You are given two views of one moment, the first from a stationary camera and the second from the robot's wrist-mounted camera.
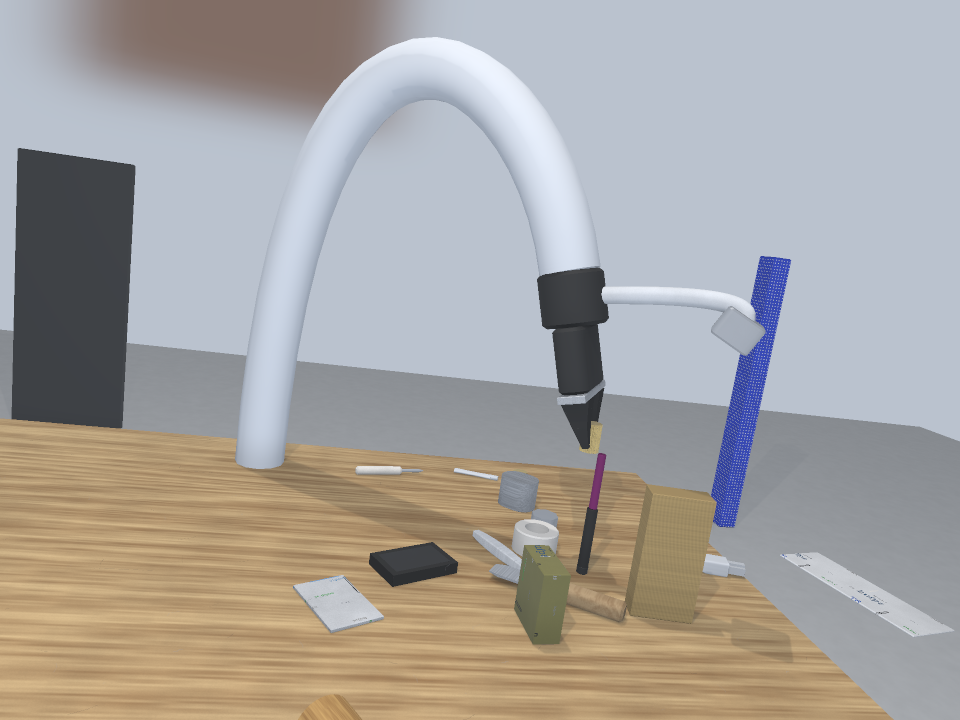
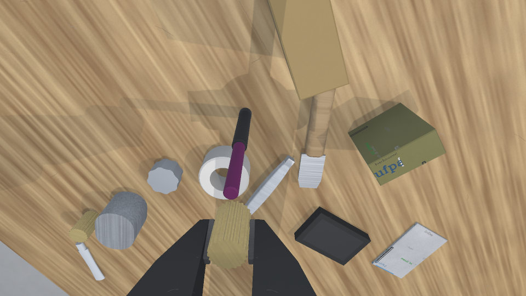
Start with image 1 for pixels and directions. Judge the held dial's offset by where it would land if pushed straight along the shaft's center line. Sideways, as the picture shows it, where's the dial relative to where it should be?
Too far left
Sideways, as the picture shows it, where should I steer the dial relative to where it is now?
Further right
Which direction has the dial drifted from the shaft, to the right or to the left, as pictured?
It has drifted to the left.
